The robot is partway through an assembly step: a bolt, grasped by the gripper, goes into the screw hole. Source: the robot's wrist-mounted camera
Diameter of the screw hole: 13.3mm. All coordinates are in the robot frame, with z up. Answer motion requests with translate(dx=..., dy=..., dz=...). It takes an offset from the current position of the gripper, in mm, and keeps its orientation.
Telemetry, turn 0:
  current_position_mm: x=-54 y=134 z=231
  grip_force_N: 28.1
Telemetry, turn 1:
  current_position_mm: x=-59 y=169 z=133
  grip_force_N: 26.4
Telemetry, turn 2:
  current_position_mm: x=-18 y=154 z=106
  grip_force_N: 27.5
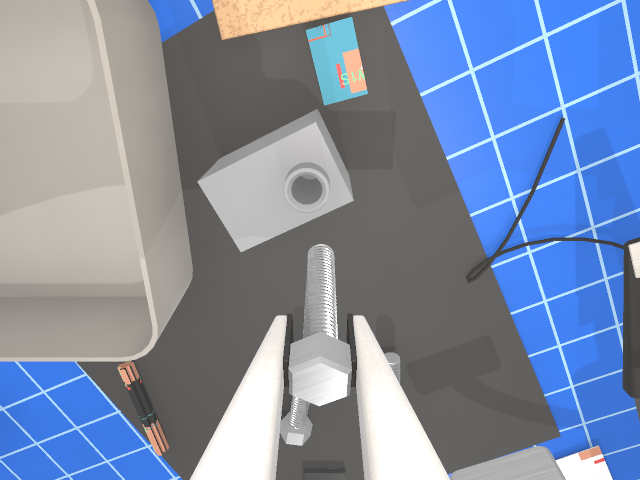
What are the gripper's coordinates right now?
x=-18 y=154 z=106
